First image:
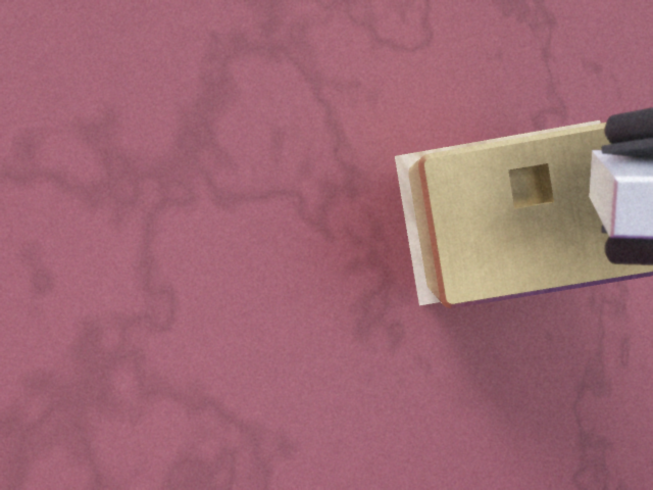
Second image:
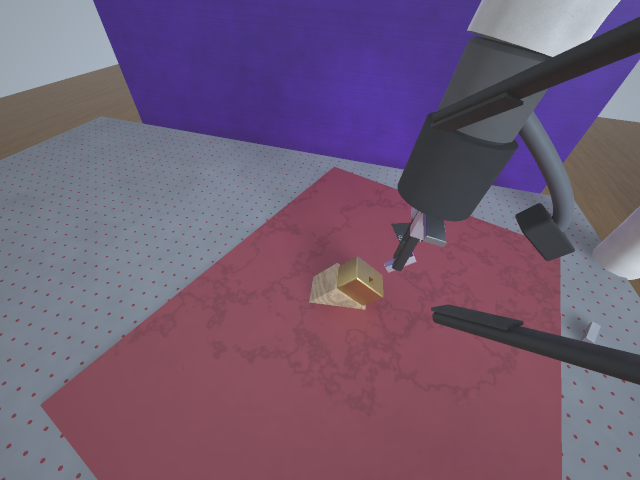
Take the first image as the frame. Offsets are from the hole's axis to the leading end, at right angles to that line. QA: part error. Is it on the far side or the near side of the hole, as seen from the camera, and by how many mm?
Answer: Far side, 8.4 mm

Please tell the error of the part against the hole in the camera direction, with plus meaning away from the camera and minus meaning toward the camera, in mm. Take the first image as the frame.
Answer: +8.4 mm

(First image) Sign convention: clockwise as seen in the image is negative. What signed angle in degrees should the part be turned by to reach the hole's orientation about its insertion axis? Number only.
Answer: 10

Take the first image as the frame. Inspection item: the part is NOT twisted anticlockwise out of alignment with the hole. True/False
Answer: True

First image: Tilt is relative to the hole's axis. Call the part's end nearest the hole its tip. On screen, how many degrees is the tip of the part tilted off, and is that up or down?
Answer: 9°, up

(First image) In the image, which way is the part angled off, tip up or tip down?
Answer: Tip up

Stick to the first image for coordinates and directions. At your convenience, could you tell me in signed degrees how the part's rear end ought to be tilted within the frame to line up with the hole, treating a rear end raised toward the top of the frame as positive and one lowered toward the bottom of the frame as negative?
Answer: +9°

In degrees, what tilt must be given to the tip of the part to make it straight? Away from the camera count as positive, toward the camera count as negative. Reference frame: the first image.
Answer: -15°

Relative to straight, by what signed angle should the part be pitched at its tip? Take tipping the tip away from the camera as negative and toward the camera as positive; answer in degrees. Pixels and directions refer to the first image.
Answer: +15°
